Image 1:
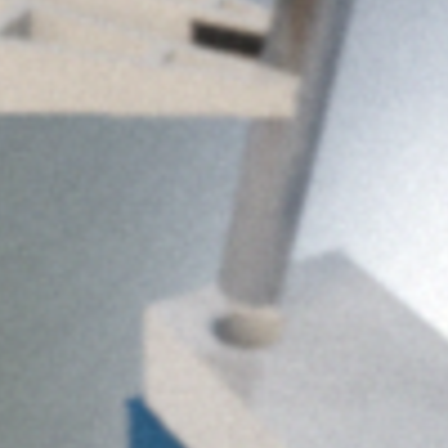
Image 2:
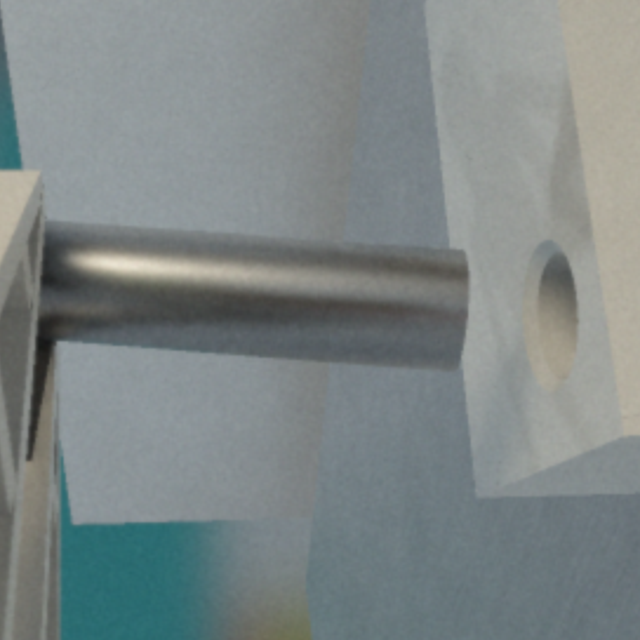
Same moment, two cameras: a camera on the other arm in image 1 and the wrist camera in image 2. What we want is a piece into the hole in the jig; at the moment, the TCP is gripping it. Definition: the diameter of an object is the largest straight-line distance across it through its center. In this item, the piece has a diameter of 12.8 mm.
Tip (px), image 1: (249, 286)
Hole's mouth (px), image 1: (247, 325)
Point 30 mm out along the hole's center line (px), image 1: (255, 189)
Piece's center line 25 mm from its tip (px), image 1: (274, 175)
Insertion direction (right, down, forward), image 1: [-0.12, 0.79, 0.59]
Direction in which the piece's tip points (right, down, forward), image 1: [-0.26, 0.74, 0.62]
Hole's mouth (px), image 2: (548, 315)
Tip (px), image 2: (457, 311)
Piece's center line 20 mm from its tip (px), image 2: (264, 296)
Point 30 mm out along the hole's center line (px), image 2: (260, 322)
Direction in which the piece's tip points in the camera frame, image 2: [0.99, 0.08, -0.08]
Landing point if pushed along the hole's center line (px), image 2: (549, 309)
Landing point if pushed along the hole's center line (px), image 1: (247, 327)
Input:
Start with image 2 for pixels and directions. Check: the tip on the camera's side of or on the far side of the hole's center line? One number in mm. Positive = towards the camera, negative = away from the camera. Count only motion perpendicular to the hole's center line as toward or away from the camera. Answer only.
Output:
0.3
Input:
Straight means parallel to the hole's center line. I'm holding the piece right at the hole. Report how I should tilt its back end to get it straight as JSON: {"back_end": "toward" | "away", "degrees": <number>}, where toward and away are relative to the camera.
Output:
{"back_end": "toward", "degrees": 5.9}
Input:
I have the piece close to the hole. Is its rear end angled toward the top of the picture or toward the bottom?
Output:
Top
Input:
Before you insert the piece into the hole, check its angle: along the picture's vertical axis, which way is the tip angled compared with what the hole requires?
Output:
Down
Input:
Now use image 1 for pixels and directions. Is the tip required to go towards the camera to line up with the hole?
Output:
No
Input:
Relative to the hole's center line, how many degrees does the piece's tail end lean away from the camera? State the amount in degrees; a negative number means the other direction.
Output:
-3.5
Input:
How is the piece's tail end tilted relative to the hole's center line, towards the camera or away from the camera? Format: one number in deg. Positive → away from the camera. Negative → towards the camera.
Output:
-3.5
